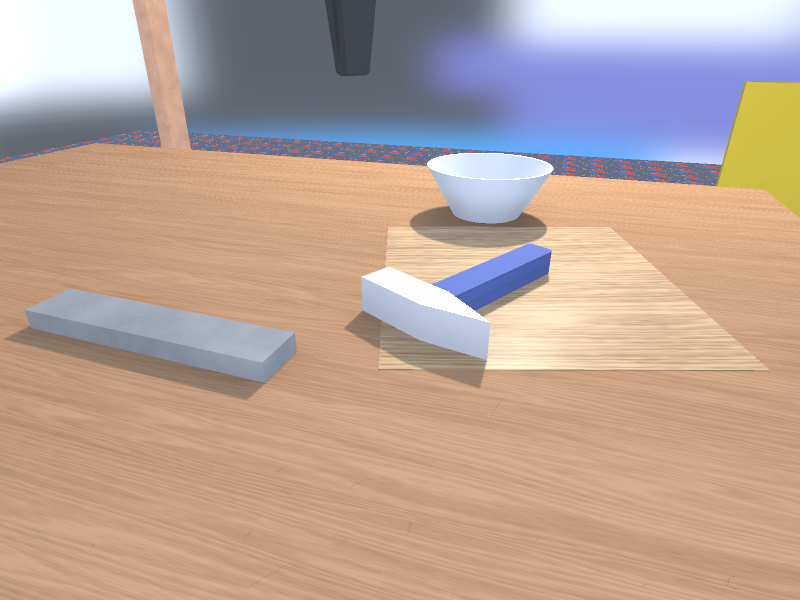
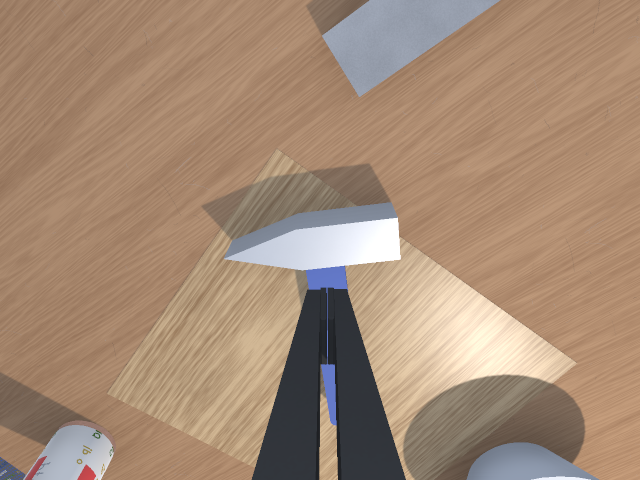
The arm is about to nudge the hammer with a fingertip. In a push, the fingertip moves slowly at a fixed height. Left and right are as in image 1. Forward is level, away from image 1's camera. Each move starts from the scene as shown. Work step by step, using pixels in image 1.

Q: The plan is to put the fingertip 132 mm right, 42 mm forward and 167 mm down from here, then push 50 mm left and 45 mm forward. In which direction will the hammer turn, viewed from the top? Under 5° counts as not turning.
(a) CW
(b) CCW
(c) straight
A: Center of mass: (422, 304)
Path: (537, 308) to (465, 283)
Looking along the push, its line passes 65 mm right of the center of mass.
Pushing on the right turns it counterclockwise.
Answer: b

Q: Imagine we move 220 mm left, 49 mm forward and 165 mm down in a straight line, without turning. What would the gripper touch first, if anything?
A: Path of the gripper's tip: (353, 75) to (84, 301)
Height above the table: 174 mm to 9 mm
After 269 mm, a finger hits the steel bar at (81, 297).
Answer: The steel bar
